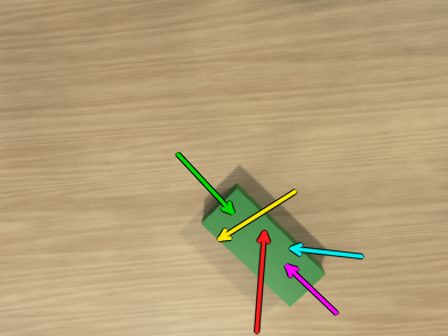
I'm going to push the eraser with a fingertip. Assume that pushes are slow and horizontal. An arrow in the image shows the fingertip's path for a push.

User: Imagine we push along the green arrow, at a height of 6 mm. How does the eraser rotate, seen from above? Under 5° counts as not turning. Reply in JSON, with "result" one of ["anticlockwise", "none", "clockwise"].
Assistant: {"result": "none"}
